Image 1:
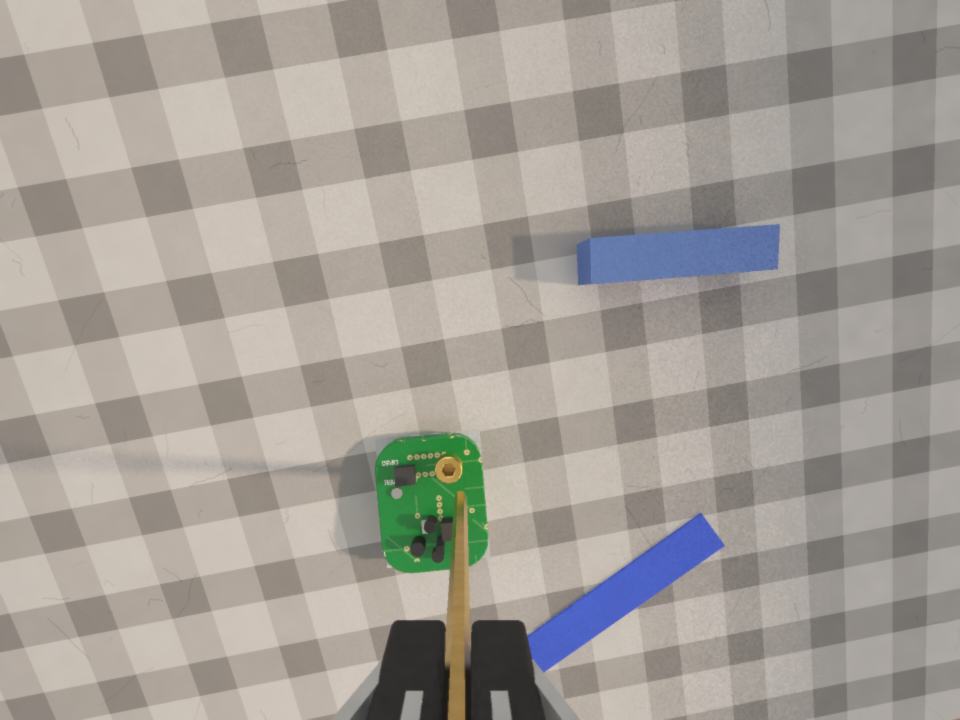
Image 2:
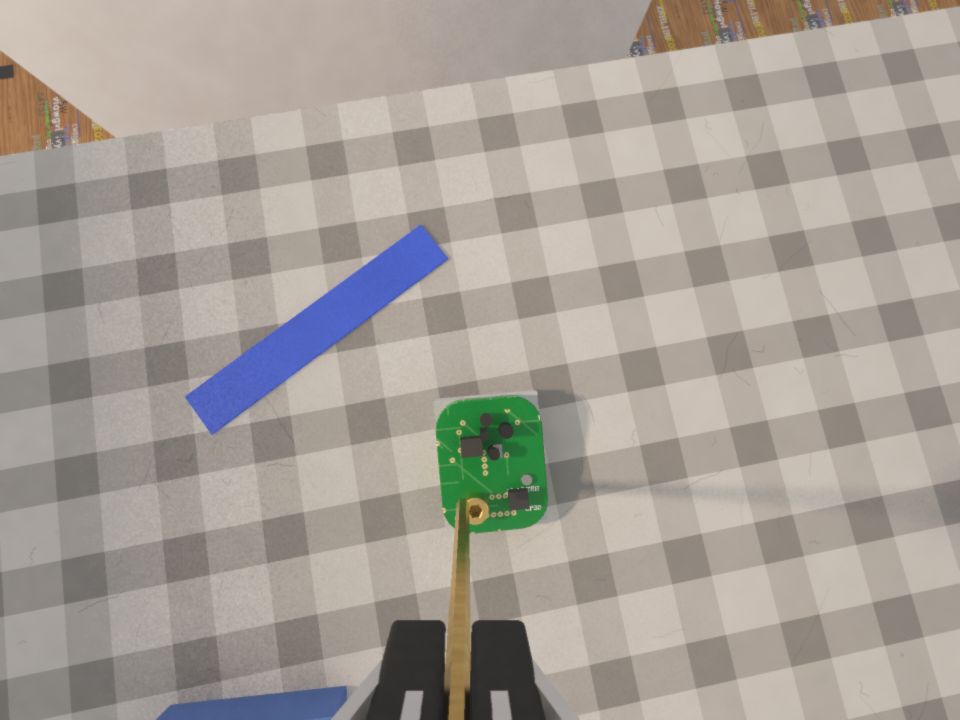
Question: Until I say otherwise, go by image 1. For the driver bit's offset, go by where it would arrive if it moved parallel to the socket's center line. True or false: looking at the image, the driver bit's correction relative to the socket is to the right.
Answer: False
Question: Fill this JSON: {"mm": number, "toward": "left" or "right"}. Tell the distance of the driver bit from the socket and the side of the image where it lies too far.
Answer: {"mm": 4.8, "toward": "right"}
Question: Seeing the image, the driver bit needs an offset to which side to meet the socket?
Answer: The left
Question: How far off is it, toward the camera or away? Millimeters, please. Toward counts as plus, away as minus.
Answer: -5.9 mm
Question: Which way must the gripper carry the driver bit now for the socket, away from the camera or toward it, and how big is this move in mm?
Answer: Toward the camera, 5.9 mm.
